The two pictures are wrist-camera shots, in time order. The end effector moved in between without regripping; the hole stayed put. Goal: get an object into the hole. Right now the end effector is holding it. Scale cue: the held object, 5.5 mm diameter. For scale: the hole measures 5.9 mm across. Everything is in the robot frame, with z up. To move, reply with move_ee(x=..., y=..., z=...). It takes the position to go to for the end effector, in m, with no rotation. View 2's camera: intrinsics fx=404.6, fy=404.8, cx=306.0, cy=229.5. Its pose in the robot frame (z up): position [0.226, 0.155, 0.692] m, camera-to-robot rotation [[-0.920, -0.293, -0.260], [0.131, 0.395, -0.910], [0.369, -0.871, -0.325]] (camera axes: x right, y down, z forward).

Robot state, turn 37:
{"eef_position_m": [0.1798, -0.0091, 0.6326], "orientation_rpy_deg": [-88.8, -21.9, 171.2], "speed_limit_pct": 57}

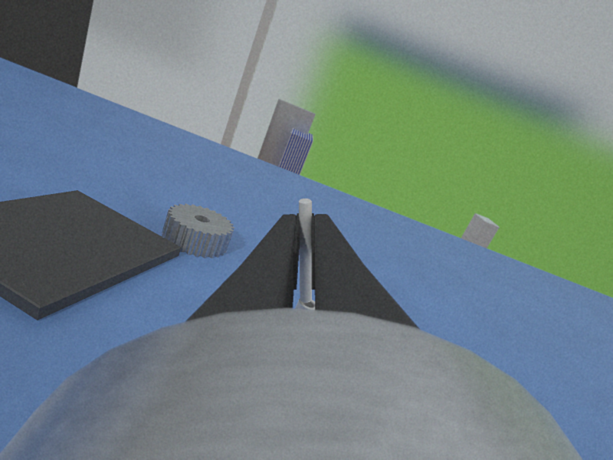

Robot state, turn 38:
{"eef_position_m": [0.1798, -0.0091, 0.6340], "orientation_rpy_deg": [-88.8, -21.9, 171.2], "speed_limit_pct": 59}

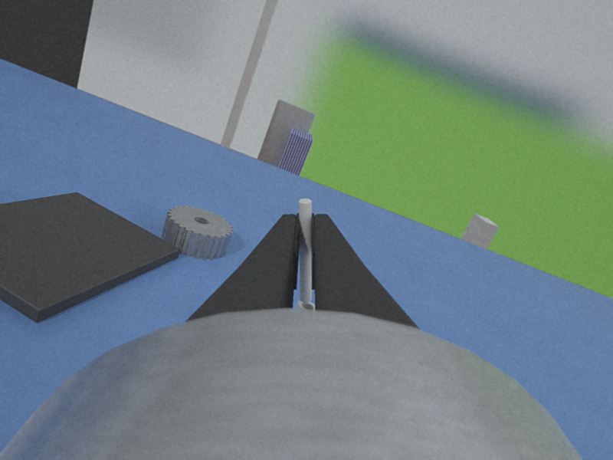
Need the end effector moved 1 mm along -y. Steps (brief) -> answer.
Now at [0.1798, -0.0091, 0.6340]
Move by [0.0000, -0.0010, 0.0000]
x: 0.1798 + 0.0000 = 0.1798
y: -0.0091 - 0.0010 = -0.0101
z: 0.6340 + 0.0000 = 0.6340
Answer: move_ee(x=0.1798, y=-0.0101, z=0.6340)
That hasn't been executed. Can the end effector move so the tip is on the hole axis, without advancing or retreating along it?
move_ee(x=0.1781, y=-0.0088, z=0.6340)
